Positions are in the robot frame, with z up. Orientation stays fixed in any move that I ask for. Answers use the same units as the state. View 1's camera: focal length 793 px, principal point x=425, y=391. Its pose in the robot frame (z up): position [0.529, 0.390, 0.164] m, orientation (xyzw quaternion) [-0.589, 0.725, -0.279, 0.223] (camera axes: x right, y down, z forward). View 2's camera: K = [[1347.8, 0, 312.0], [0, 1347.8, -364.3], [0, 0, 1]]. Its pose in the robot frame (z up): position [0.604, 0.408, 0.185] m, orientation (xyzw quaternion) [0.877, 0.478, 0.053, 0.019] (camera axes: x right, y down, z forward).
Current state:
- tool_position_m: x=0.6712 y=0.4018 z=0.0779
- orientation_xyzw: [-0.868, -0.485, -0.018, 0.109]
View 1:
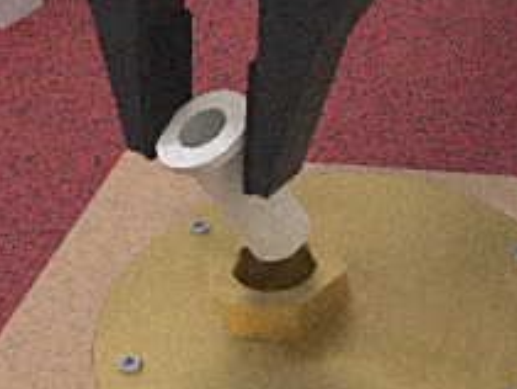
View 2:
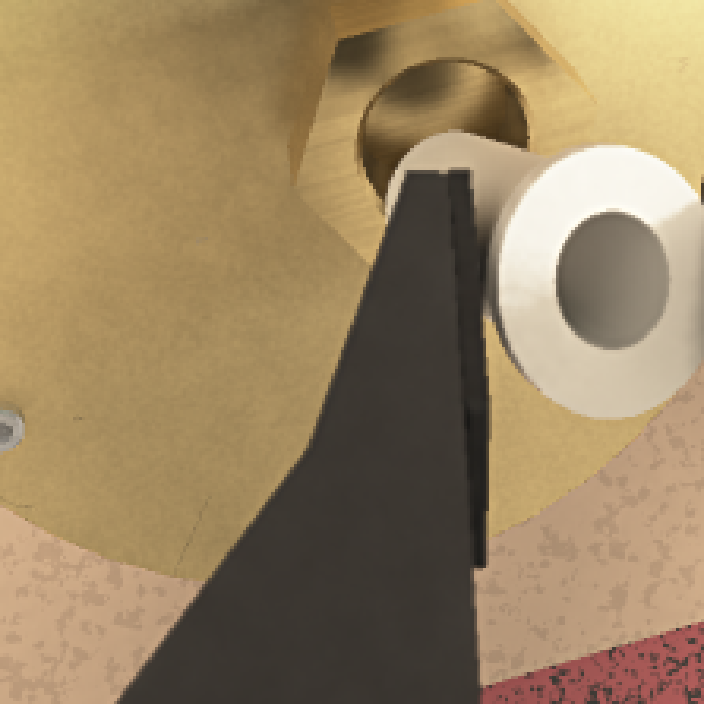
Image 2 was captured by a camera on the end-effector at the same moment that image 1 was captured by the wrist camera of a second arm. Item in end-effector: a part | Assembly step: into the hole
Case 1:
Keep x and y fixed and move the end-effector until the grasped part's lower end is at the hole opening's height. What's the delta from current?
x=0.0000 y=0.0000 z=-0.0051

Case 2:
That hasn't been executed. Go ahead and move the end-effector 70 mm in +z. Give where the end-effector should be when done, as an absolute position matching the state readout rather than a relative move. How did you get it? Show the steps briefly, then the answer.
Now at x=0.6712 y=0.4018 z=0.0779
Move by x=0.0000 y=0.0000 z=0.0700
x: 0.6712 + 0.0000 = 0.6712
y: 0.4018 + 0.0000 = 0.4018
z: 0.0779 + 0.0700 = 0.1479
So: x=0.6712 y=0.4018 z=0.1479
